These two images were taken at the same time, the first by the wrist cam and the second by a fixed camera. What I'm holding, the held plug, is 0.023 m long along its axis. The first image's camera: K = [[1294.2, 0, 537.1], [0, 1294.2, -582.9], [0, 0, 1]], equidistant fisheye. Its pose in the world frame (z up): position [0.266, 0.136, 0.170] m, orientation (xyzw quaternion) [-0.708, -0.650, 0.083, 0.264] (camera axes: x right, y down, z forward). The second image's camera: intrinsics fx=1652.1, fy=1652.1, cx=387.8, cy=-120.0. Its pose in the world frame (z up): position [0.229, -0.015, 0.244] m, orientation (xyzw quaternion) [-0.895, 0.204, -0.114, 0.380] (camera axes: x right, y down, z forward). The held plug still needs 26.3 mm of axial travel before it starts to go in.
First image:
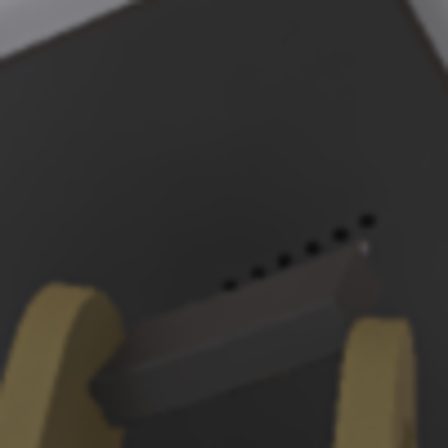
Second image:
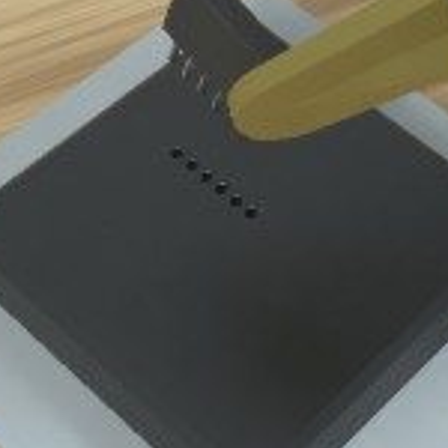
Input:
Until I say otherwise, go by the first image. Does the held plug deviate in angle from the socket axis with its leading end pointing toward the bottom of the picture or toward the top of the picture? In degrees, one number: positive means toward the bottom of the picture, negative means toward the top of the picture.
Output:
-10.6
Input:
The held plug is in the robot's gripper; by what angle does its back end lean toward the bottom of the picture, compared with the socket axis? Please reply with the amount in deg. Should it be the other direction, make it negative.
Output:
10.6
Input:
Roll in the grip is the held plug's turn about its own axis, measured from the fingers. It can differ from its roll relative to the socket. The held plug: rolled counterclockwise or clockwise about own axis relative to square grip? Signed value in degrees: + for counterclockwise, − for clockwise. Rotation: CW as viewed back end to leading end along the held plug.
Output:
27.1
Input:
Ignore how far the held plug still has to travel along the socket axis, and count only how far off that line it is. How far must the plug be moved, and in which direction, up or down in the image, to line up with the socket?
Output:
1.2 mm down
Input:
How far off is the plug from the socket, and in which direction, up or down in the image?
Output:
1.2 mm up
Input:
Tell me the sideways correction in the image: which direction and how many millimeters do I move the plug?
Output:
Right, 3.7 mm
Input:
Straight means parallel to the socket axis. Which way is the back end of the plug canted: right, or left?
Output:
It's canted left.
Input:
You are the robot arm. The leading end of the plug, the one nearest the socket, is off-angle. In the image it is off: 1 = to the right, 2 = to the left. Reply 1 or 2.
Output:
1
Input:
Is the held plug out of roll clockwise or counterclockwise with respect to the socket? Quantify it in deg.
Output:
Clockwise, 1.9°
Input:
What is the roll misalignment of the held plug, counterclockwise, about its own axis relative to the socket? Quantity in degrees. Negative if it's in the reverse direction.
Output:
-1.9
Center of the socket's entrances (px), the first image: (299, 255)
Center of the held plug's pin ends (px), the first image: (274, 279)
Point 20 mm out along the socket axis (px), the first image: (310, 282)
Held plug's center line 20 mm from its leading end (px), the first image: (226, 355)
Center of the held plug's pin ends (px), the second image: (208, 99)
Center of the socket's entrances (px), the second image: (213, 182)
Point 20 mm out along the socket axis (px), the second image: (211, 106)
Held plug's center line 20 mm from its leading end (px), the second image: (237, 31)
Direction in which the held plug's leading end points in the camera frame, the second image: [-0.29, 0.59, 0.75]
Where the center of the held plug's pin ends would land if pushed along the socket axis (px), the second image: (212, 201)
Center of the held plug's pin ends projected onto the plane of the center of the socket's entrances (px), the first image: (266, 244)
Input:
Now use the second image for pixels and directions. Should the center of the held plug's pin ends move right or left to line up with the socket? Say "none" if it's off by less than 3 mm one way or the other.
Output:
none
